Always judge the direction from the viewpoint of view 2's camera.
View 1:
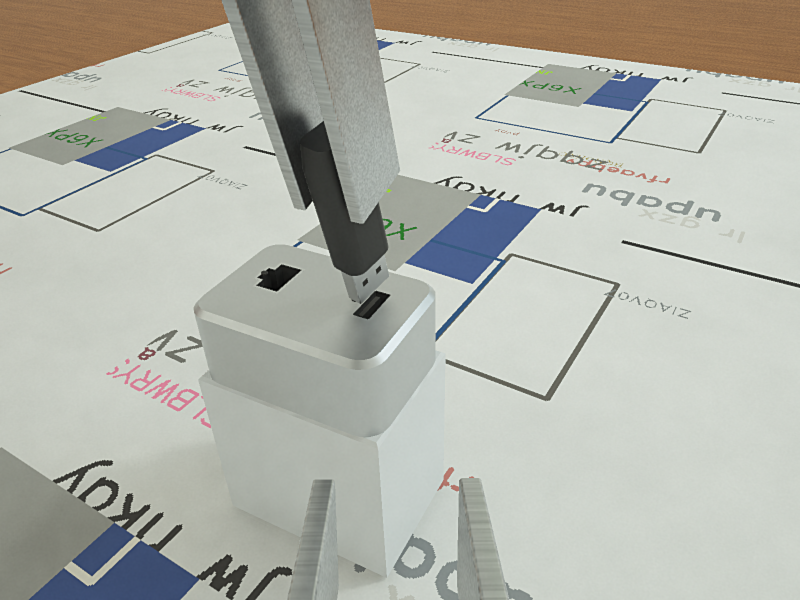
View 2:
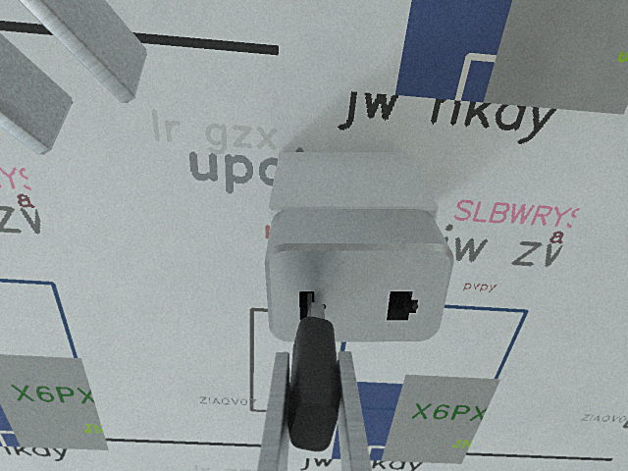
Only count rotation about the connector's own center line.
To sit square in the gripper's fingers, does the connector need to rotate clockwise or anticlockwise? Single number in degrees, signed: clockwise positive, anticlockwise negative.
-13.8

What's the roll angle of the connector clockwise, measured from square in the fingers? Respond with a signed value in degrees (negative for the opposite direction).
13.8
